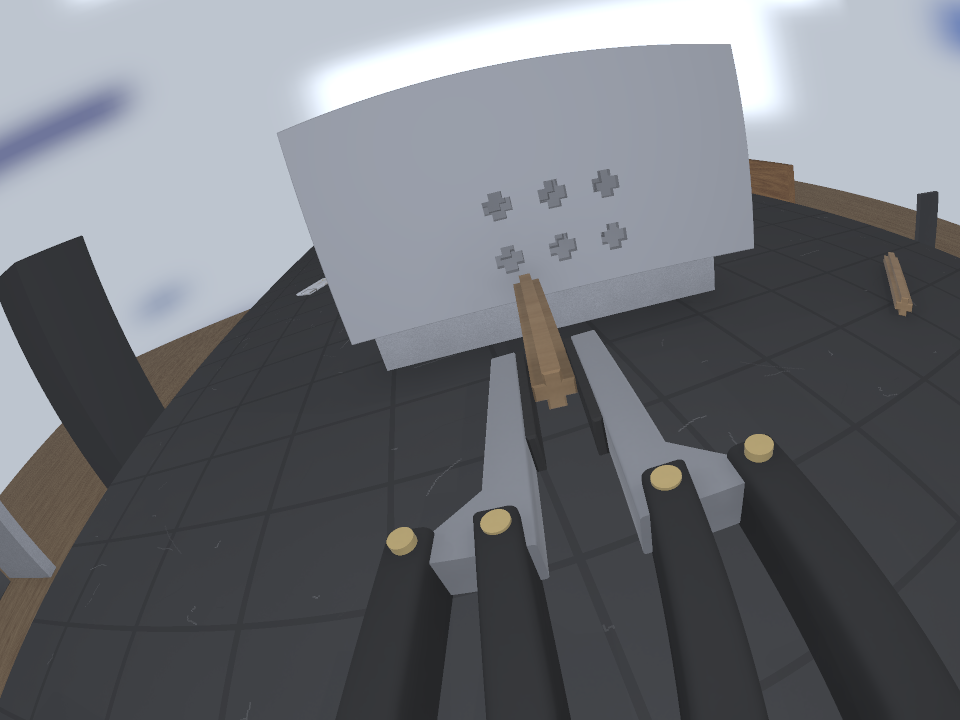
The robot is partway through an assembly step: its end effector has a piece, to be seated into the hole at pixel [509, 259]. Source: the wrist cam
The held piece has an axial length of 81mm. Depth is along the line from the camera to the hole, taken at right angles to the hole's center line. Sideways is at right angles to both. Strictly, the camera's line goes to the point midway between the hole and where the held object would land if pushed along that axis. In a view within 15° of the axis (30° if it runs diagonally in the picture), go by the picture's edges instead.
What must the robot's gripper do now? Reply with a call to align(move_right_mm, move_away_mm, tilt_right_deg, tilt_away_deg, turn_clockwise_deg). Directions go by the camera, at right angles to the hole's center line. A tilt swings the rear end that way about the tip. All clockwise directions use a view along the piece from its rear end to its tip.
align(-1.1, -11.9, 4, 3, 1)
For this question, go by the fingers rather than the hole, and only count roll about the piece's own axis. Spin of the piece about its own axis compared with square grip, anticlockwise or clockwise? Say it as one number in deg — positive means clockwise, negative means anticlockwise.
3
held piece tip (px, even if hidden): (526, 286)
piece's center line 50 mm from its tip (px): (540, 336)
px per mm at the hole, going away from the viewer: 2.4
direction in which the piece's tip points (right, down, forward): [0.02, -0.45, 0.89]
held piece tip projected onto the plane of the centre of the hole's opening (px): (525, 283)
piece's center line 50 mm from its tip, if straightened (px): (553, 338)
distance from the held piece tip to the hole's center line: 12.0 mm
